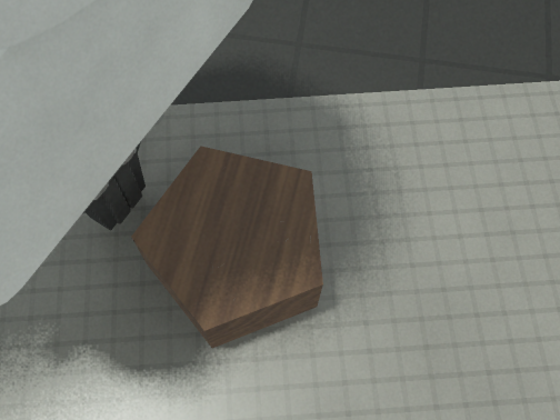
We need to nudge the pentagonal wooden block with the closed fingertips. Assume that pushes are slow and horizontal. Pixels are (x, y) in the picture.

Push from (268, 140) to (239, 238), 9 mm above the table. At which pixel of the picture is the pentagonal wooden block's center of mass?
(236, 245)

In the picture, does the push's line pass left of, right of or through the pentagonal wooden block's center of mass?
Through it

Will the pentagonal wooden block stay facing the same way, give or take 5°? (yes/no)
yes
